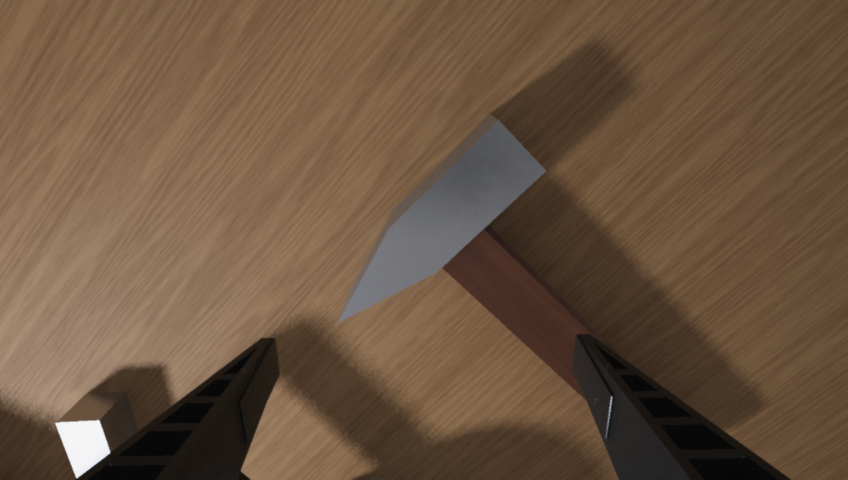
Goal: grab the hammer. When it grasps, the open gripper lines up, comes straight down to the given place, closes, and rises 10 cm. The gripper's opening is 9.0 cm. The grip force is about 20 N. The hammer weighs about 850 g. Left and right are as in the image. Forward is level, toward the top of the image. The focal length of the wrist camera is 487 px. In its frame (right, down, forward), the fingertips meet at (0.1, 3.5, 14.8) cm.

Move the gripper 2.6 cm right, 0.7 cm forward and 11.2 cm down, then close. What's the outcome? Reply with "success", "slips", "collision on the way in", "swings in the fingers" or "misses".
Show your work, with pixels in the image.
Open fingertips: (387, 223) and (561, 221)
Their height above the table: 0.9 cm
Way in: a finger hits the hammer at (384, 237).
Answer: collision on the way in

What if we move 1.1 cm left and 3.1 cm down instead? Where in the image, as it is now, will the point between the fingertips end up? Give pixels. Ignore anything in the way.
(396, 307)

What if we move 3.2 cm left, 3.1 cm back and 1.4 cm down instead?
(333, 408)

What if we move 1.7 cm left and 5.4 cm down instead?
(383, 281)

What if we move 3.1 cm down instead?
(425, 307)
